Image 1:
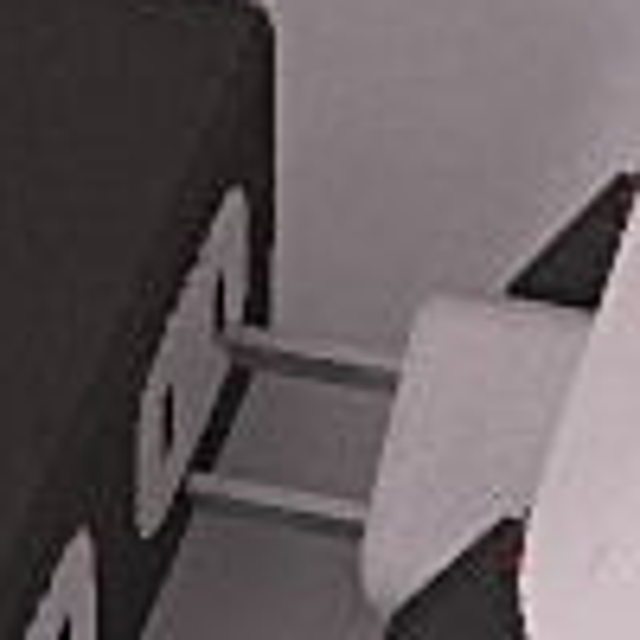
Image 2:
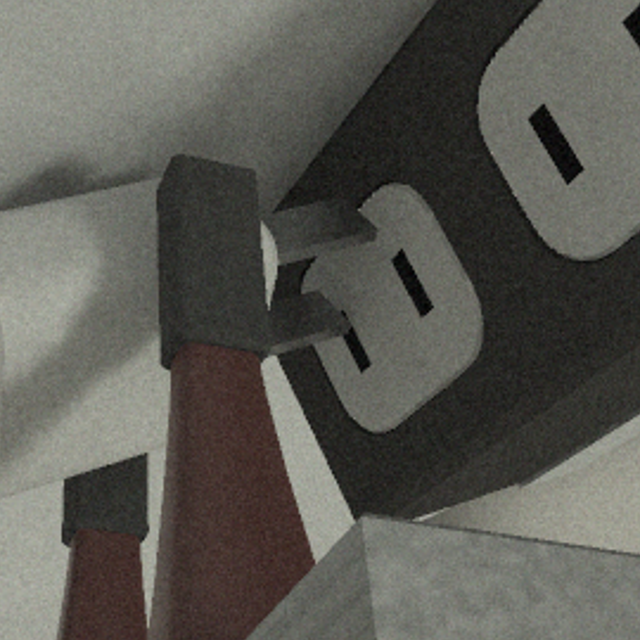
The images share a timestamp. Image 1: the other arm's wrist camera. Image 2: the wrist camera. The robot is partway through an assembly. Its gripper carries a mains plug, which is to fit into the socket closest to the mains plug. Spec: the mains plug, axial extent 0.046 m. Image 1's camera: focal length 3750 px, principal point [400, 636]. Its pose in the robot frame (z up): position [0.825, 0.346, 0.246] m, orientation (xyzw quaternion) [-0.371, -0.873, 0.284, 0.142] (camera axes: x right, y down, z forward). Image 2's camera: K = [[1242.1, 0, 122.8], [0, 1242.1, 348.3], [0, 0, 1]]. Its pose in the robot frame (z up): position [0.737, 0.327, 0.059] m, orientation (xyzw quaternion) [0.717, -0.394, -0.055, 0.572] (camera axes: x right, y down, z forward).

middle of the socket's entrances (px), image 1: [194, 362]
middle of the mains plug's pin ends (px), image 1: [207, 416]
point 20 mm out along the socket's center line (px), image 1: [436, 423]
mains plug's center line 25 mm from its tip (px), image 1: [510, 473]
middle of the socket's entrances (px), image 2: [381, 313]
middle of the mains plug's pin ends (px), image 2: [348, 265]
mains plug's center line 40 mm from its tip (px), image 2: [11, 355]
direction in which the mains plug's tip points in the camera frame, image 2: [0.88, -0.24, 0.42]
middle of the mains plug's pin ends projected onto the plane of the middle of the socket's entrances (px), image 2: [355, 264]
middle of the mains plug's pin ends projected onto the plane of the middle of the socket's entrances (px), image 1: [195, 413]
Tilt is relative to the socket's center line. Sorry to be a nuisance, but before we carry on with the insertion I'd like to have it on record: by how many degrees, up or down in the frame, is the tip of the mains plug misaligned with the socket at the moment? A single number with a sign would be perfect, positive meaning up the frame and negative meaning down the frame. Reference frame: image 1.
-4°
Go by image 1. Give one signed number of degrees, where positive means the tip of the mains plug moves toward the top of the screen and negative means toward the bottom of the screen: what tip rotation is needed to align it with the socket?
4
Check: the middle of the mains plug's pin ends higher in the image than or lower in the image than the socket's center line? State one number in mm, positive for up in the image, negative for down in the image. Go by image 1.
-4
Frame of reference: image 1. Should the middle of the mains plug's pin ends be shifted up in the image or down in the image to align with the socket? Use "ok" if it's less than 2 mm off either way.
up
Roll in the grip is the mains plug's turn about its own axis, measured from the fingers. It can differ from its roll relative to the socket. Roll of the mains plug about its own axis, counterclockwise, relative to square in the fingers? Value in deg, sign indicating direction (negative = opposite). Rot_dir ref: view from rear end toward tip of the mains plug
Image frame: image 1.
16
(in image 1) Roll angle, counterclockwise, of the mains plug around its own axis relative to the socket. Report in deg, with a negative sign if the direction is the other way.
23
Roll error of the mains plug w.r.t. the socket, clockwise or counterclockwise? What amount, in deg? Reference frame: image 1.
counterclockwise, 23°
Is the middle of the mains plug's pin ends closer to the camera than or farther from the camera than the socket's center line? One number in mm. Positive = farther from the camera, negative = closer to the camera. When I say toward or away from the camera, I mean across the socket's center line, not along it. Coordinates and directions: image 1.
5
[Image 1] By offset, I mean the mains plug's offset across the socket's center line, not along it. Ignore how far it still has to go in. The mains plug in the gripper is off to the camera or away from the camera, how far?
Away from the camera, 5 mm.
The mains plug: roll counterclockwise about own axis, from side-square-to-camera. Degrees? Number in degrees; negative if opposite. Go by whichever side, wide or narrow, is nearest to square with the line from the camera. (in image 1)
-16
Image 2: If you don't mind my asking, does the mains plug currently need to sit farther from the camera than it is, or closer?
closer
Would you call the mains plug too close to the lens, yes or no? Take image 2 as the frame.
No
